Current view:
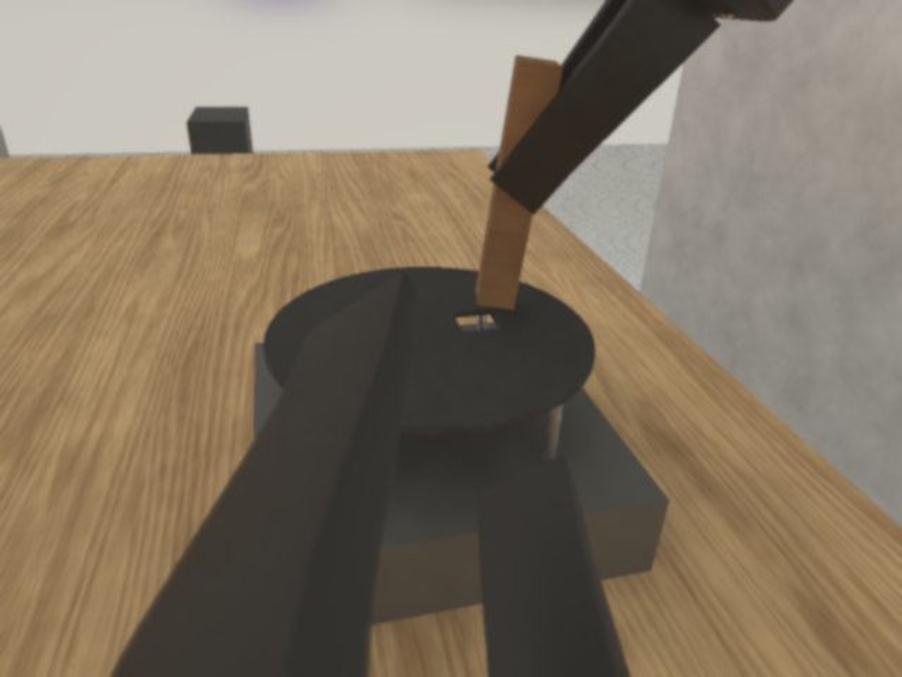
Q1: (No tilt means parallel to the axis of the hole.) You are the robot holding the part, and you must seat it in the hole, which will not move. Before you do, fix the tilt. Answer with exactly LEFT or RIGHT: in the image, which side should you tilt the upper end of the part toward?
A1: LEFT
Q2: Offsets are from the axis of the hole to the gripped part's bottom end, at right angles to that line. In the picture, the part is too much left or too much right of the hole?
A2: Too much right
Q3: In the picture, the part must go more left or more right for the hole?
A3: More left
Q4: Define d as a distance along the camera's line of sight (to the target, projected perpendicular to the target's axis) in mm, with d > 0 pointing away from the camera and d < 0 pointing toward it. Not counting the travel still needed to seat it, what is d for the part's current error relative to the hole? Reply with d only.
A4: 2
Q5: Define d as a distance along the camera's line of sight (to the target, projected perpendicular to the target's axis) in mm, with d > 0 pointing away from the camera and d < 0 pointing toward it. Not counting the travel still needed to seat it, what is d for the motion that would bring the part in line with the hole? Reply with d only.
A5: -2
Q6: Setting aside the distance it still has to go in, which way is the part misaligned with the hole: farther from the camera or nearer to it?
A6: Farther
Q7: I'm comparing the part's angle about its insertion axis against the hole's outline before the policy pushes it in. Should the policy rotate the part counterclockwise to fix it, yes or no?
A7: Yes.
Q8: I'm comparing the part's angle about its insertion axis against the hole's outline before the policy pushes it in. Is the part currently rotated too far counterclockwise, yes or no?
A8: No.
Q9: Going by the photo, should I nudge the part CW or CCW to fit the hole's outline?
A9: Nudge it 15° CCW.
